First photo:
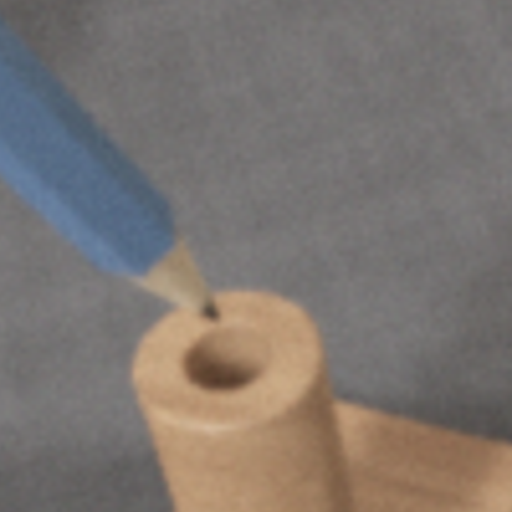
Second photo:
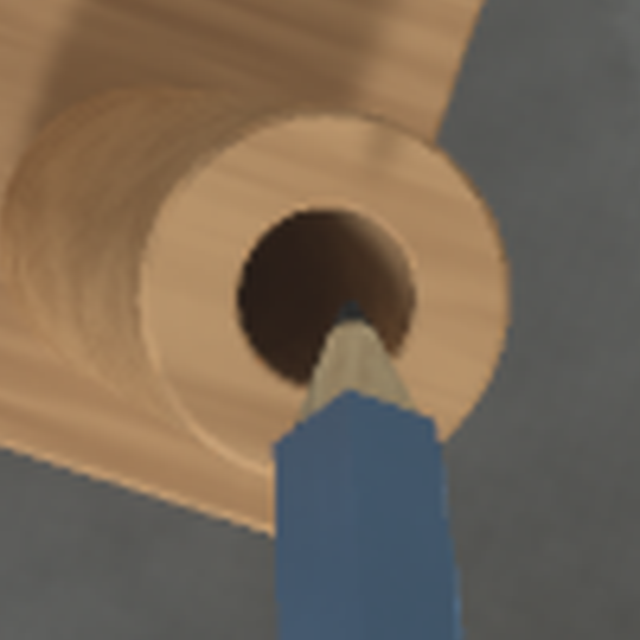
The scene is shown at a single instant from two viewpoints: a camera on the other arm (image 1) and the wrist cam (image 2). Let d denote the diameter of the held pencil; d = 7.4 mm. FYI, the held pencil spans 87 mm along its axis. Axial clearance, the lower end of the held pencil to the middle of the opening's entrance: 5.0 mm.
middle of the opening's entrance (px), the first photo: [227, 355]
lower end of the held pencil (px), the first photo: [216, 318]
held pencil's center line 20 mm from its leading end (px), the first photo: [114, 215]
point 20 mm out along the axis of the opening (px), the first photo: [181, 188]
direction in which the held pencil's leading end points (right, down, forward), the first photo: [0.21, 0.37, 0.91]
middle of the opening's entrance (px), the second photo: [328, 297]
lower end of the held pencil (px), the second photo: [350, 308]
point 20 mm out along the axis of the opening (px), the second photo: [428, 331]
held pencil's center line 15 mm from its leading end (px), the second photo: [360, 459]
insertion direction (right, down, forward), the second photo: [-0.21, -0.11, 0.97]
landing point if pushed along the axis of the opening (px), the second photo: [327, 300]
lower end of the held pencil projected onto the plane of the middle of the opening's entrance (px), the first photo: [227, 356]
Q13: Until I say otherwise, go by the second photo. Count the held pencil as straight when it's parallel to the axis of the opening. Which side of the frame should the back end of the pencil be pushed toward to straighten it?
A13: Right
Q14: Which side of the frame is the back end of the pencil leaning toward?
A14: Left
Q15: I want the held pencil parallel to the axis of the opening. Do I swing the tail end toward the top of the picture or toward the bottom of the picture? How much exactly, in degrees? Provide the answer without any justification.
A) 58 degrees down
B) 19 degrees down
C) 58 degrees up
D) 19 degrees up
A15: D
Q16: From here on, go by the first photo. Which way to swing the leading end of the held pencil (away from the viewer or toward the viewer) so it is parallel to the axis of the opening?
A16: toward
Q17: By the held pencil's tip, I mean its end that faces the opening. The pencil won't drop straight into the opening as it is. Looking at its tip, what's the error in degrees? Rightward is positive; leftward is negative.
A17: +15°
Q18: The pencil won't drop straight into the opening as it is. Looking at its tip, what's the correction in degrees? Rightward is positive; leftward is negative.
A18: -15°
